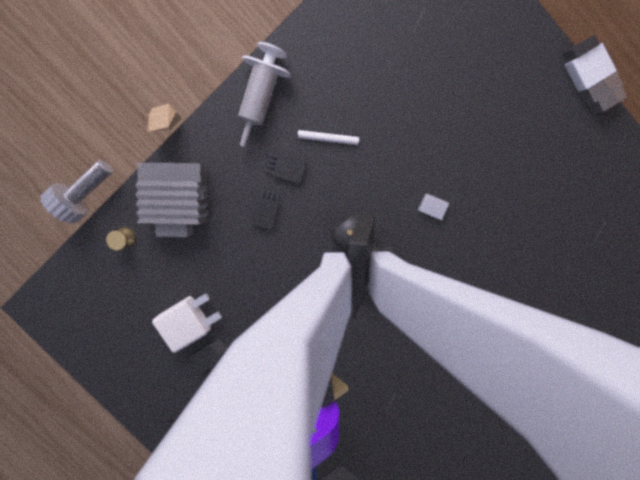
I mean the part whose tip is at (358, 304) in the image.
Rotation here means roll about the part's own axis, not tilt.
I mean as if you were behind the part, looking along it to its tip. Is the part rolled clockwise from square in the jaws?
Yes
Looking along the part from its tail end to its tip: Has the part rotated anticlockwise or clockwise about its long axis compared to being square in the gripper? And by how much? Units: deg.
16 deg clockwise
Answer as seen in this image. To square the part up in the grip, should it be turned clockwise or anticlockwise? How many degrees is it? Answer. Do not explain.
16 deg anticlockwise
